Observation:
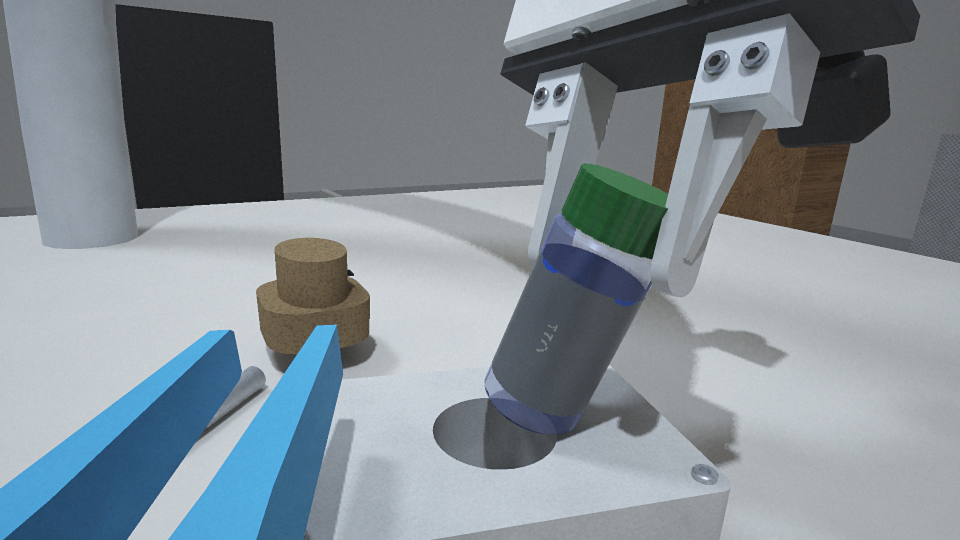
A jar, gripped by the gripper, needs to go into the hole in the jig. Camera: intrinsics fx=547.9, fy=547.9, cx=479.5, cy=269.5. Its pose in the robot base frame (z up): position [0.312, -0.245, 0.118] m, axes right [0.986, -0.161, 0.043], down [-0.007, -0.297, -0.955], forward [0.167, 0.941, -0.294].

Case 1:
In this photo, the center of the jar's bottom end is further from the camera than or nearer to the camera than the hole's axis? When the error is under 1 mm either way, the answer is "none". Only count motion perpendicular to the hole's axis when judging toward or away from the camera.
Further

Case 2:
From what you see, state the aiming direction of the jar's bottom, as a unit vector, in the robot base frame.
[-0.28, 0.16, -0.95]

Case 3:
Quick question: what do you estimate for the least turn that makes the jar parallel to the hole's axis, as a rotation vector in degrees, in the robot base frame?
[-9, -16, 0]

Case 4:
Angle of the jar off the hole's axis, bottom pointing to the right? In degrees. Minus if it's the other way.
-18

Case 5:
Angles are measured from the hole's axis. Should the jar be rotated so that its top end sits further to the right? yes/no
no

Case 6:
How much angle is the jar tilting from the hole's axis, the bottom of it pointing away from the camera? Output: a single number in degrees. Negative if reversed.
+5

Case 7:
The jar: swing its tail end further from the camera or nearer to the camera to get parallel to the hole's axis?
Further

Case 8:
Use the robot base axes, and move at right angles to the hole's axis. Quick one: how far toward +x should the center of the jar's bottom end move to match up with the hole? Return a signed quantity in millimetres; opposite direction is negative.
-10.4
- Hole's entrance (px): (494, 429)
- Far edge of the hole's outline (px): (498, 398)
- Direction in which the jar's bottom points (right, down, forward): [-0.34, 0.86, 0.38]
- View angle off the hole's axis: 57 deg
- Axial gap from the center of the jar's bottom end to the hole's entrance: 4.6 mm
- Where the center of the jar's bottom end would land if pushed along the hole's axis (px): (527, 417)
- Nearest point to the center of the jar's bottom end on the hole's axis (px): (495, 414)
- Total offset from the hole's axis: 11.6 mm
